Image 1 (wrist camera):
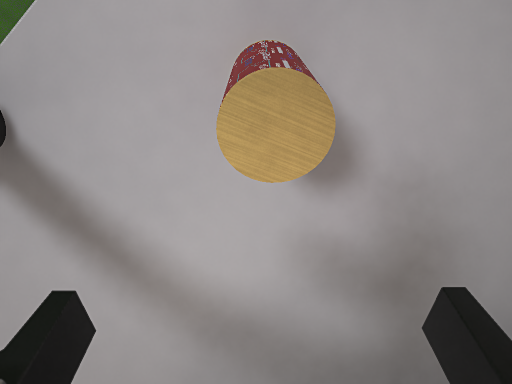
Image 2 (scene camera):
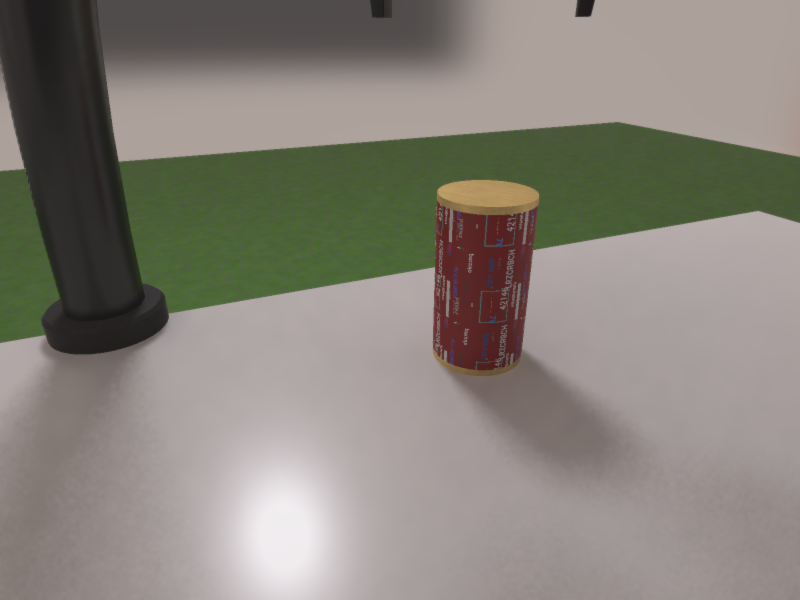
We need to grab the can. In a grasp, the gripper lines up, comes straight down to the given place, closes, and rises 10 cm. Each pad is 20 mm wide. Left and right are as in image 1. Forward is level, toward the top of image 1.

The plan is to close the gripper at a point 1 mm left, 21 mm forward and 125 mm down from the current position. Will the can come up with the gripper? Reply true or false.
true
